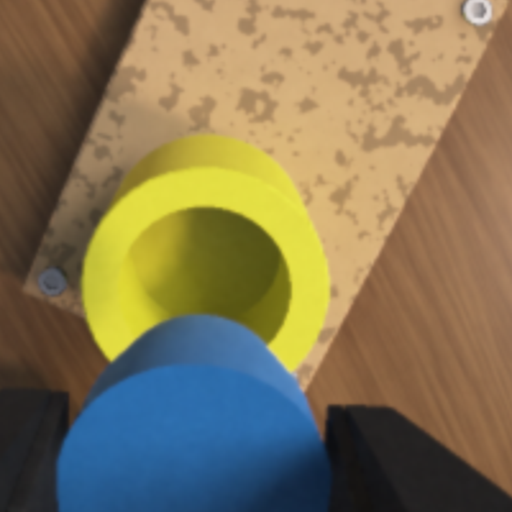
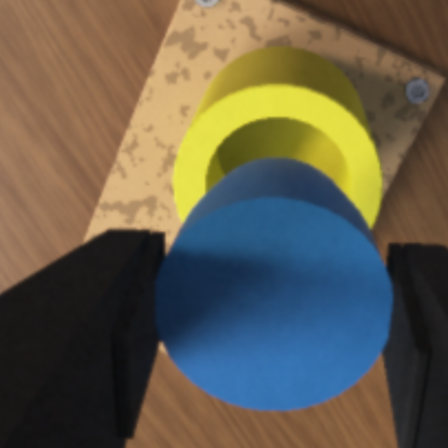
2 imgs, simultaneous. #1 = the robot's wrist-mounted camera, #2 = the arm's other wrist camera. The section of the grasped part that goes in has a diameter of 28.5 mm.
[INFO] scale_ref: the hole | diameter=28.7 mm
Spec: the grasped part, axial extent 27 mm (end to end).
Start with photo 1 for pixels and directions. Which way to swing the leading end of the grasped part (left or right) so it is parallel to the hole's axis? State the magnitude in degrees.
0°
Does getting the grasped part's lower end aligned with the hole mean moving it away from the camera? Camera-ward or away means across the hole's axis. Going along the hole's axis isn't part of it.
no
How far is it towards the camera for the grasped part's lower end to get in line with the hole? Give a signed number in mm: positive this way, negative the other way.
5
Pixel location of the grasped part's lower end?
(198, 397)
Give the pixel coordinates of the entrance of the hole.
(204, 291)
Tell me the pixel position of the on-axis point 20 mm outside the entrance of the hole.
(203, 329)
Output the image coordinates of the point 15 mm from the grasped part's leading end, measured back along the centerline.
(196, 445)
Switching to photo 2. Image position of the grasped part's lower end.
(277, 229)
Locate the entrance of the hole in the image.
(278, 187)
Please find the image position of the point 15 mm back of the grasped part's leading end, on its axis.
(275, 269)
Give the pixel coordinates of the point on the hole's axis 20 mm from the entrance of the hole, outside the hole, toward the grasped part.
(276, 225)
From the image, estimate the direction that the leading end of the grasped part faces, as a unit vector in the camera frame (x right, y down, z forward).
[0.05, -0.44, 0.89]
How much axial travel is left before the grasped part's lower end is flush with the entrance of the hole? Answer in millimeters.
34 mm
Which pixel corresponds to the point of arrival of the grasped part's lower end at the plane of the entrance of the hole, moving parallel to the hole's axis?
(280, 163)
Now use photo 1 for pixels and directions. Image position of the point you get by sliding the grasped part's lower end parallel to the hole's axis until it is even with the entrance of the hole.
(202, 319)
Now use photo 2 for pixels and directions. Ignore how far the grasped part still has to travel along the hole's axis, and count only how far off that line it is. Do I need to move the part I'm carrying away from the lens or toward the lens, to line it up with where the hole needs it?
I need to move it away from the lens.
